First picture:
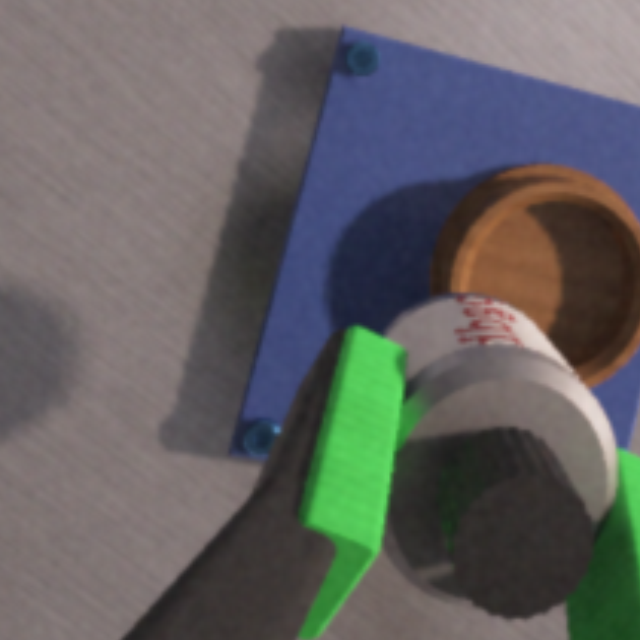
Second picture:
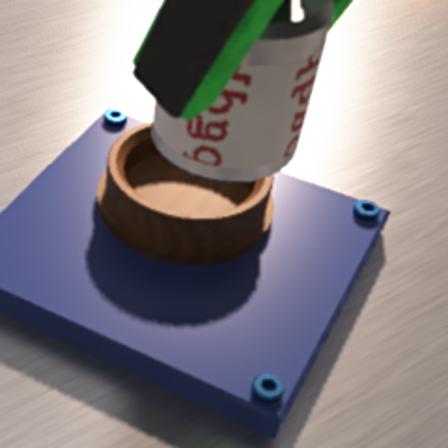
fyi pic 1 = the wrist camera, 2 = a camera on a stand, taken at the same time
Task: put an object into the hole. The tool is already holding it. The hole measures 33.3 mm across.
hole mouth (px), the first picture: (556, 289)
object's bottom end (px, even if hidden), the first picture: (457, 385)
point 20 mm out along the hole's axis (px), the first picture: (587, 320)
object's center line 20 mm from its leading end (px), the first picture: (480, 440)
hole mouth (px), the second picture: (190, 164)
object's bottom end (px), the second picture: (222, 143)
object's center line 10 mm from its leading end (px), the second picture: (230, 101)
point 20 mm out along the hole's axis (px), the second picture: (202, 94)
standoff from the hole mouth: 23.4 mm
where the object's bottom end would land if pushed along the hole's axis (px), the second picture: (206, 228)
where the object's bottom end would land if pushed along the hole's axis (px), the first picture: (438, 338)
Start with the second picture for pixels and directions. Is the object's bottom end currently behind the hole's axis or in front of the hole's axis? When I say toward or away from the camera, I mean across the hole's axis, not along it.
in front
